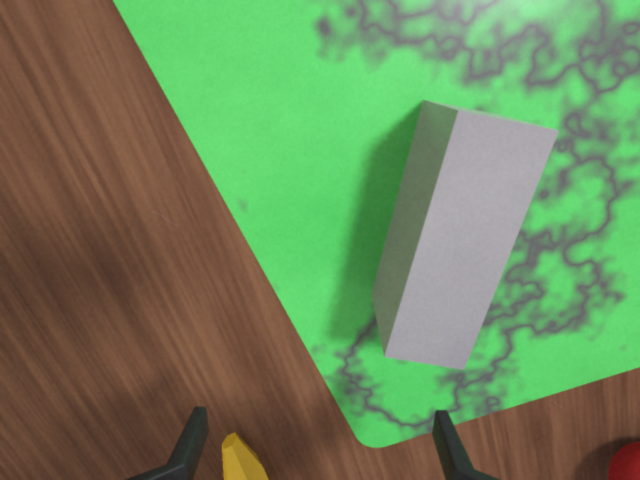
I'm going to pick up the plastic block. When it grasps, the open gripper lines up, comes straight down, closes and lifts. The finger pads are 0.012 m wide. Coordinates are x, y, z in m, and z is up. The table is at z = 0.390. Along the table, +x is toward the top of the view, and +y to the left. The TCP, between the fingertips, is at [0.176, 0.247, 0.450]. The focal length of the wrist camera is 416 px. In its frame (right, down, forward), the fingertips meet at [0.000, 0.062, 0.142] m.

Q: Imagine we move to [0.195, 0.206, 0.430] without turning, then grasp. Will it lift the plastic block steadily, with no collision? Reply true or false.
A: true

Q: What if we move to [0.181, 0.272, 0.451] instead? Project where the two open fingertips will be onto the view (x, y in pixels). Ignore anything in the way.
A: [131, 411] and [361, 415]

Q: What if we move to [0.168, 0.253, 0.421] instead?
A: [214, 378] and [401, 381]

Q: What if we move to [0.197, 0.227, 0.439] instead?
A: [268, 348] and [491, 352]

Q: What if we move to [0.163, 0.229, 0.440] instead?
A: [266, 424] and [472, 427]
